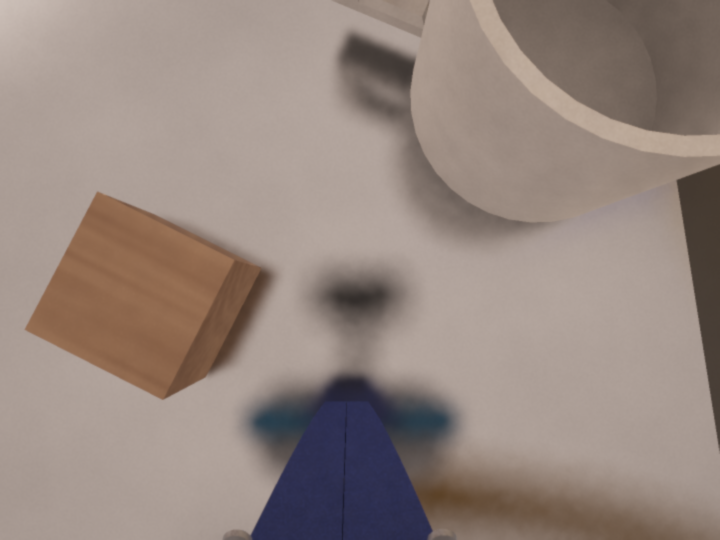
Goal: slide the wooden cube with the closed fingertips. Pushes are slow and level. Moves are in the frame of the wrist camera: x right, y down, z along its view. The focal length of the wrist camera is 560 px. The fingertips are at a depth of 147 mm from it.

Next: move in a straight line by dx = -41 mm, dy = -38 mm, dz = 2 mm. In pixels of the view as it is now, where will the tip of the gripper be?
[193, 265]

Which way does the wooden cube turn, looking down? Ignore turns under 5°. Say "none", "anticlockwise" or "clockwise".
anticlockwise

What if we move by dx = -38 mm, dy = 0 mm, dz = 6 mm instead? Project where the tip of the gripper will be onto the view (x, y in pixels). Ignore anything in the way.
[208, 403]
